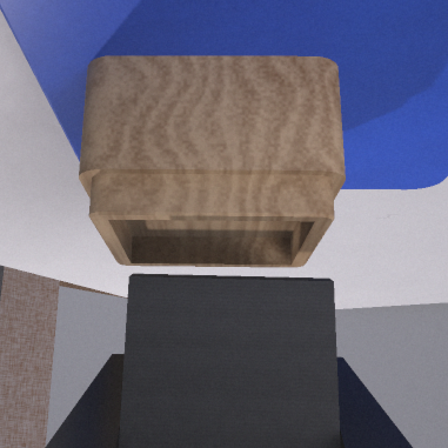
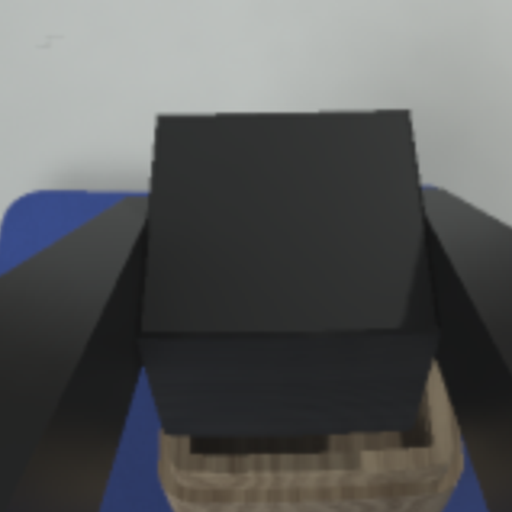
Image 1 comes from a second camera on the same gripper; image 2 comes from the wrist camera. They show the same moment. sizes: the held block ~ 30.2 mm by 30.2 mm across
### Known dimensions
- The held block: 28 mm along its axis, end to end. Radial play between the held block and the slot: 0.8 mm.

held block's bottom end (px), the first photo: (228, 290)
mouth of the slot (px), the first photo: (211, 245)
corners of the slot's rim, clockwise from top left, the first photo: (108, 219), (315, 221), (291, 264), (131, 263)
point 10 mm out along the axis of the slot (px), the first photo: (210, 302)
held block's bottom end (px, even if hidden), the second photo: (286, 332)
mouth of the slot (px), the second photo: (308, 348)
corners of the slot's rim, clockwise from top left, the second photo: (197, 255), (410, 249), (433, 446), (189, 454)
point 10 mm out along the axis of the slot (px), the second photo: (308, 316)
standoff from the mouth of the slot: 8 mm
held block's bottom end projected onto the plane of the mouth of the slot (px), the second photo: (286, 358)
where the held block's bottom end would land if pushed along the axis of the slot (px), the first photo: (228, 243)
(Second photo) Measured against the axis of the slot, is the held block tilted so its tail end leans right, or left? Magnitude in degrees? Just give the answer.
right, 1°
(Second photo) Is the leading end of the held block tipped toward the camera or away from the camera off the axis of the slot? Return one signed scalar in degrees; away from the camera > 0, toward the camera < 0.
-1
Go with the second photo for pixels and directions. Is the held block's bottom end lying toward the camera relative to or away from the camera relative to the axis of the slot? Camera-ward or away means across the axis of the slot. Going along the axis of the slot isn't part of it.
toward
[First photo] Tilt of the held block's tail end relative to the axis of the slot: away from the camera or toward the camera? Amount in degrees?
away, 1°
